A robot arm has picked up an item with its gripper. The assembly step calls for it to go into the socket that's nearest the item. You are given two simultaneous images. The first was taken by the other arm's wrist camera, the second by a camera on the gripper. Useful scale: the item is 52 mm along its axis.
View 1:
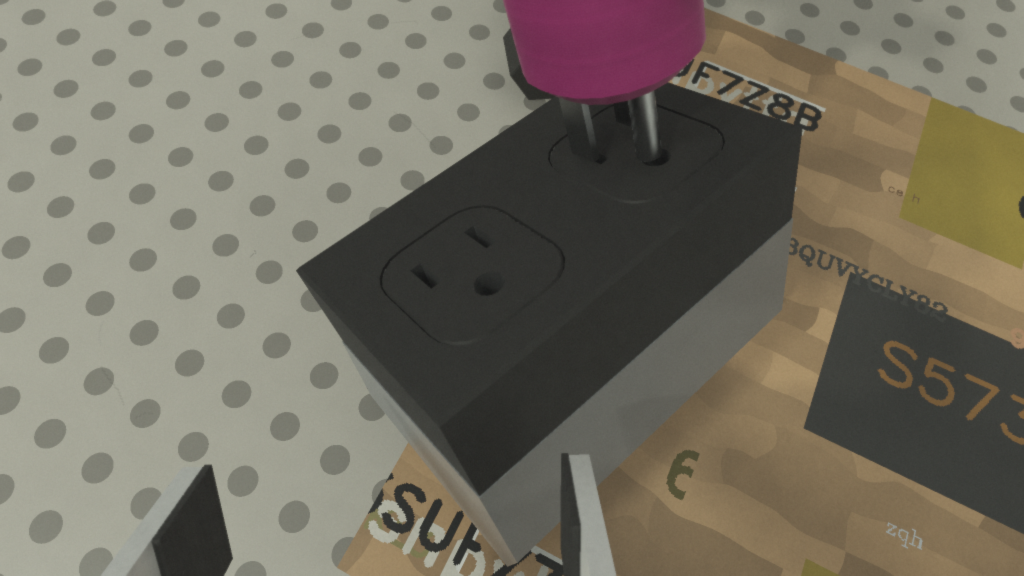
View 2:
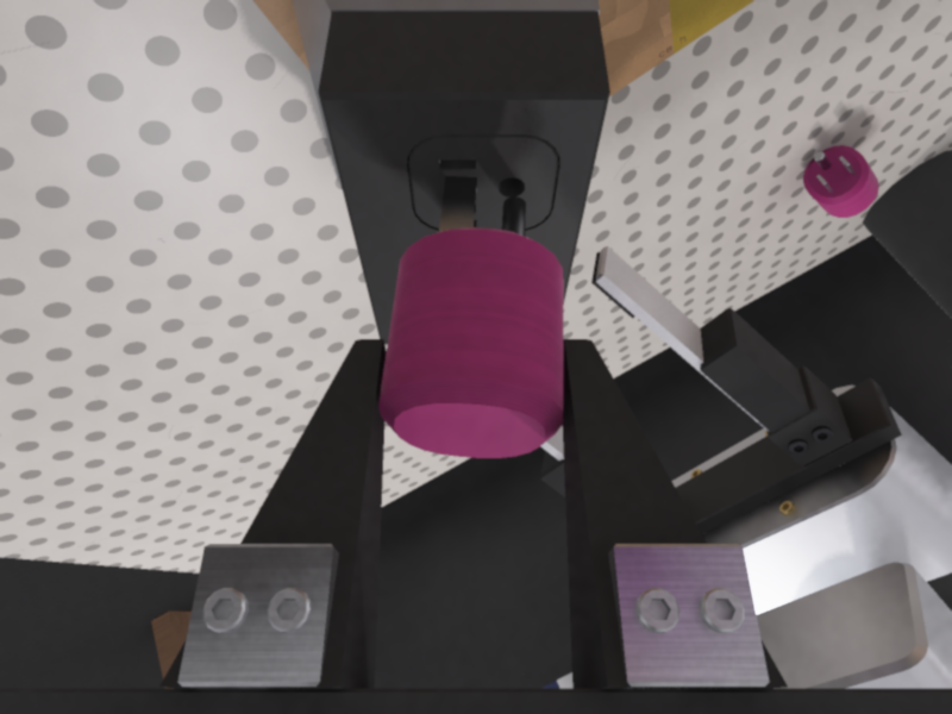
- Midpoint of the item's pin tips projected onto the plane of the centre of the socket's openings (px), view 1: (627, 154)
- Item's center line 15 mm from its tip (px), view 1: (615, 77)
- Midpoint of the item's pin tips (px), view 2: (486, 201)
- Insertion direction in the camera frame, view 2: [0.00, -0.88, 0.48]
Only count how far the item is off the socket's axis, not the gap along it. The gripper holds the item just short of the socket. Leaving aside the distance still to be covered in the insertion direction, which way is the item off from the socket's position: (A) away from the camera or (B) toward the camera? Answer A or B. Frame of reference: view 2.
A
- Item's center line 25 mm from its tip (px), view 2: (479, 301)
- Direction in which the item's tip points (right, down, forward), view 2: [0.07, -0.88, 0.47]
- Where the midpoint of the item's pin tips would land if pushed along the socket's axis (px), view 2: (486, 195)
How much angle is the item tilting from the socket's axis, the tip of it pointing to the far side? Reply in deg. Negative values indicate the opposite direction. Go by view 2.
0
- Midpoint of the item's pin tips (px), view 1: (626, 147)
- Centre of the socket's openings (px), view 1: (633, 147)
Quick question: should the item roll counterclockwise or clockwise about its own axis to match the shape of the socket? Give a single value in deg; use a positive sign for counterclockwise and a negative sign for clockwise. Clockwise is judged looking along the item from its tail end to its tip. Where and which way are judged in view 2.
0
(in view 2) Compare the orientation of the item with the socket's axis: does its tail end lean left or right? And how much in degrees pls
4° left
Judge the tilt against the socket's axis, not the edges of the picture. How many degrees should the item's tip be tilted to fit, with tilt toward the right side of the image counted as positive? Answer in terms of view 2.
-4°
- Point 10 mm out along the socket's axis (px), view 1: (628, 103)
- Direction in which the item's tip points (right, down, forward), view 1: [0.26, 0.70, 0.67]
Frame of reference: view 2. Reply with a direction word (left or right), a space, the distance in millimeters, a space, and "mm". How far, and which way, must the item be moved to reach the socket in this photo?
left 0.7 mm
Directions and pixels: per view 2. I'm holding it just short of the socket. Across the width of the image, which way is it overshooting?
To the right.
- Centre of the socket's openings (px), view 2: (483, 187)
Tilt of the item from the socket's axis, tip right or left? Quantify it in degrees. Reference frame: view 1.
3° right
